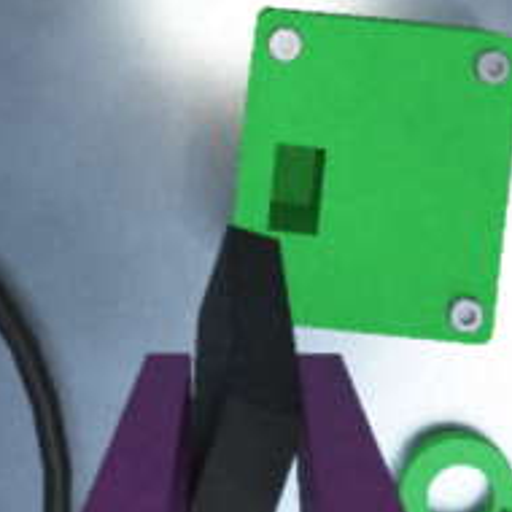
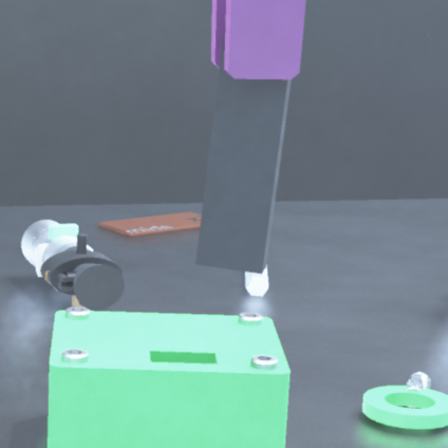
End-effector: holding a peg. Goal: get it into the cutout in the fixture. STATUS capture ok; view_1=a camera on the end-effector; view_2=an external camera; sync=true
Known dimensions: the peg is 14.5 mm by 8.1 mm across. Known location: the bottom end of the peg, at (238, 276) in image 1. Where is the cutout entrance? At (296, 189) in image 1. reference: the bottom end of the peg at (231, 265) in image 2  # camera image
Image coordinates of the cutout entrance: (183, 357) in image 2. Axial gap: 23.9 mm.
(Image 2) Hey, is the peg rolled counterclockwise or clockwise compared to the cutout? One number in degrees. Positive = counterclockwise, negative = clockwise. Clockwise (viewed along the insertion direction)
-12
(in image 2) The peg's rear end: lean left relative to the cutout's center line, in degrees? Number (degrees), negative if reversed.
-4
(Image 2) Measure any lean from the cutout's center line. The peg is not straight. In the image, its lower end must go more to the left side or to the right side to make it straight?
right
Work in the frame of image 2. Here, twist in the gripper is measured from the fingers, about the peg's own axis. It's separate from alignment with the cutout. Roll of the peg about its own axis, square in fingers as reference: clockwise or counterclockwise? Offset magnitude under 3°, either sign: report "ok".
Clockwise
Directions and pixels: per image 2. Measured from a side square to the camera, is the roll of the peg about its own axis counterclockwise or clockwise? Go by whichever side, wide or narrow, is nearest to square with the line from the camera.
Clockwise
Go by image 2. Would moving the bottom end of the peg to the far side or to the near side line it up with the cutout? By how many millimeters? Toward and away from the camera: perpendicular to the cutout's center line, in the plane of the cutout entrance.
Far side, 8.0 mm
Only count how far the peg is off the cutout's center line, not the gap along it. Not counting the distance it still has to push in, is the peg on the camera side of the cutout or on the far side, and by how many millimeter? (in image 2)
On the camera side, 8.0 mm.
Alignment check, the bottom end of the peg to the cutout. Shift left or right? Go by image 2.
Left
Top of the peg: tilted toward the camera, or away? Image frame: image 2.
Away
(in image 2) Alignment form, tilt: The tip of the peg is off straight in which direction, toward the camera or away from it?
The tip is off straight by 2° toward the camera.
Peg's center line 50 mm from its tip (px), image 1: (244, 462)
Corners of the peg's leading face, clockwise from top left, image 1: (228, 223), (279, 239), (249, 329), (197, 313)
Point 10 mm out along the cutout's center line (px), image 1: (299, 202)
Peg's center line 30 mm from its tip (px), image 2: (248, 128)
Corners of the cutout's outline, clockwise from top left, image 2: (149, 350), (215, 352), (217, 364), (150, 362)
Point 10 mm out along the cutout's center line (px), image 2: (185, 315)
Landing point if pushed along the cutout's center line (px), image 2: (225, 370)
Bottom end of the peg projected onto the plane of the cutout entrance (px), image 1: (240, 235)
